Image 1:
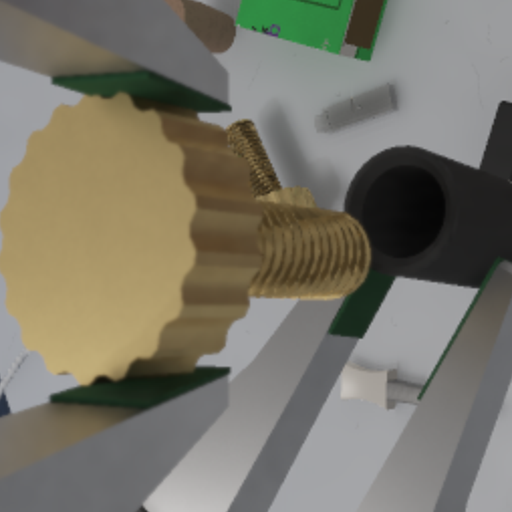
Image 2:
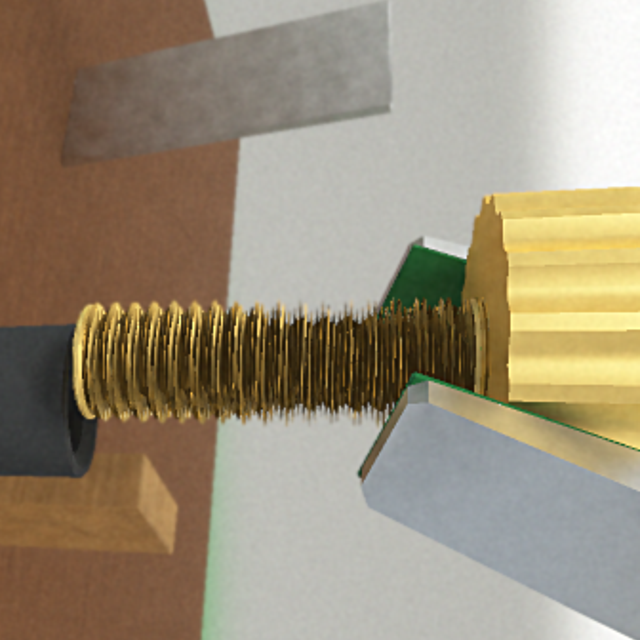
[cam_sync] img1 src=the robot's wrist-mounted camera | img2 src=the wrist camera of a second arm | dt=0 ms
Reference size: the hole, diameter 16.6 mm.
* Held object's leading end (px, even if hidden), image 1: (334, 255)
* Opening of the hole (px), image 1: (397, 210)
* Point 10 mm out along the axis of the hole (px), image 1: (367, 202)
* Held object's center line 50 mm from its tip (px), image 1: (135, 239)
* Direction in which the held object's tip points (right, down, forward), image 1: [0.65, 0.08, 0.76]
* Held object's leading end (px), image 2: (86, 361)
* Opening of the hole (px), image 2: (83, 400)
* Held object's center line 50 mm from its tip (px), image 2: (520, 365)
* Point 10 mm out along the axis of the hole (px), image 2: (151, 400)
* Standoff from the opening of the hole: 3.2 mm
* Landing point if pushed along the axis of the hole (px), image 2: (63, 362)
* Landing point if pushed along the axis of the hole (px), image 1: (344, 256)
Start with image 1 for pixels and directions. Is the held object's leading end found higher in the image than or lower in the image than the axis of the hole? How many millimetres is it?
Lower, 10.1 mm
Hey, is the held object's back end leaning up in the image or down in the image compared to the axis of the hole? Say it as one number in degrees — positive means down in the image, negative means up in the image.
3
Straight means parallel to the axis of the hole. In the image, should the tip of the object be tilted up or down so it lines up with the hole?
down
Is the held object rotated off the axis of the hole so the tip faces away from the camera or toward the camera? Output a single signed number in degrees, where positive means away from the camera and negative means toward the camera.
1
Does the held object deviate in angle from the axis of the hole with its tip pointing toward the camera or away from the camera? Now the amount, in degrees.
Away, 1°
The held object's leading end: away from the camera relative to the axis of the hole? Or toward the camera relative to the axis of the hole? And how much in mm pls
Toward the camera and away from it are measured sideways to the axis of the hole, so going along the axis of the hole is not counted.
Away, 8.7 mm
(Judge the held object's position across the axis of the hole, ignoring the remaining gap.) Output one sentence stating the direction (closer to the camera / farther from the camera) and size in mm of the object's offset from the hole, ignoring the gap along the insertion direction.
The object is 8.7 mm farther from the camera.
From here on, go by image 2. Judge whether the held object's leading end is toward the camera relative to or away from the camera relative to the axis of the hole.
Toward
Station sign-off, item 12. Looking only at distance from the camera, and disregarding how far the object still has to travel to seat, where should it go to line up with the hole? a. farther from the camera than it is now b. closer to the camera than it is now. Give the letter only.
a
